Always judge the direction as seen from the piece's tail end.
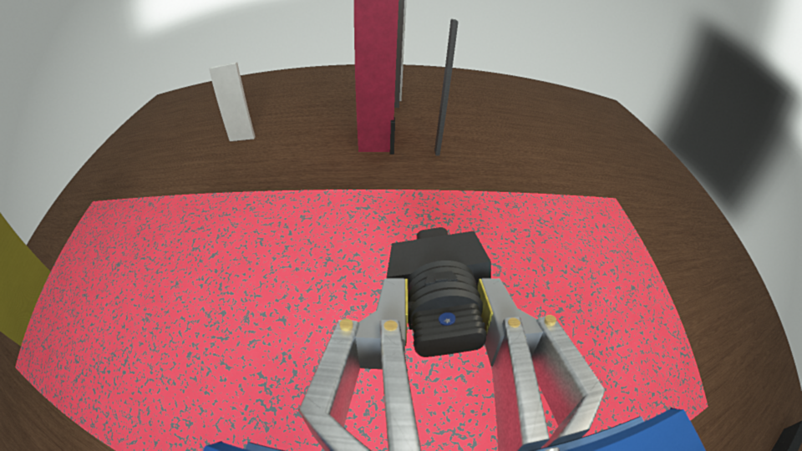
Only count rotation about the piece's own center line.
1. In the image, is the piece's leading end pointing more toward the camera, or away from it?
away

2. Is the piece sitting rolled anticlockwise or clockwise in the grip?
anticlockwise
